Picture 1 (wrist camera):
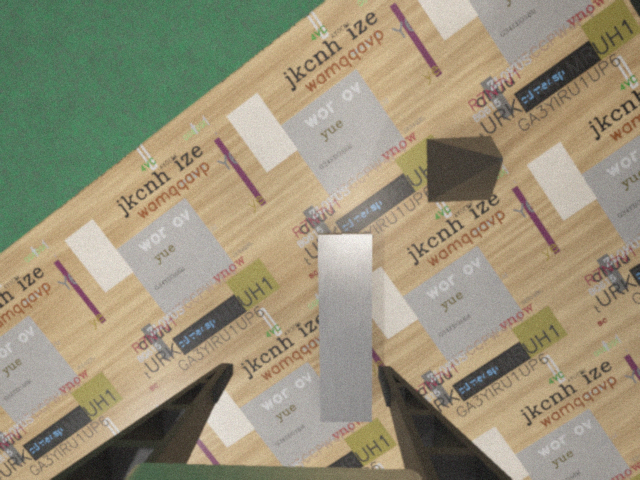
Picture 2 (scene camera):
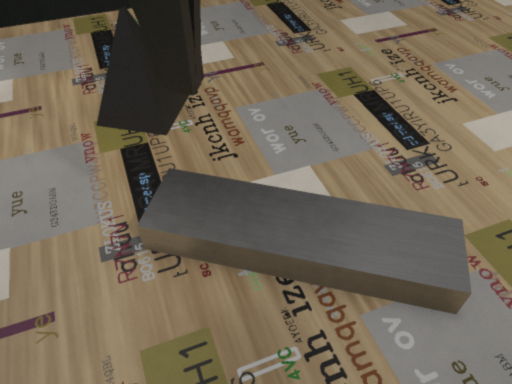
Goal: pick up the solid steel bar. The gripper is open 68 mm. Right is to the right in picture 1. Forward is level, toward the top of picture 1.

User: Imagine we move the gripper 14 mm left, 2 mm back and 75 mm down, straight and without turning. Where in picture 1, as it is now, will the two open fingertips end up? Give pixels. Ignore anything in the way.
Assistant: (241, 320) and (341, 322)

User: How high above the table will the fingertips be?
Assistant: 52 mm

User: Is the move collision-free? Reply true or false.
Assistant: true

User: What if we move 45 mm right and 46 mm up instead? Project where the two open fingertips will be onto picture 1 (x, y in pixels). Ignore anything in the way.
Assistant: (329, 431) and (529, 435)

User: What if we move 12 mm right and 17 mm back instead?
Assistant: (259, 403) and (402, 406)
